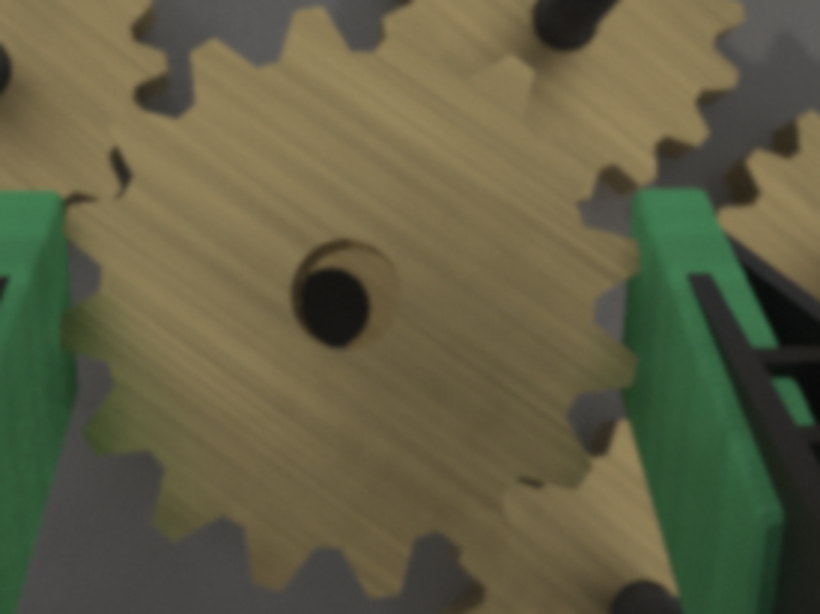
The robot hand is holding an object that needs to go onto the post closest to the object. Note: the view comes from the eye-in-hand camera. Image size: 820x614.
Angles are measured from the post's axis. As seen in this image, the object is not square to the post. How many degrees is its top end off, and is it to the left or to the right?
7 degrees, to the left
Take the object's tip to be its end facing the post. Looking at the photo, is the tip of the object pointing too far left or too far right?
It's pointing too far right.
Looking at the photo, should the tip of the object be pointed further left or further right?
It should be pointed further left.
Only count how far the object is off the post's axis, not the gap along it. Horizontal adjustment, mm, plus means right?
-1.2 mm
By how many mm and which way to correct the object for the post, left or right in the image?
1.2 mm left
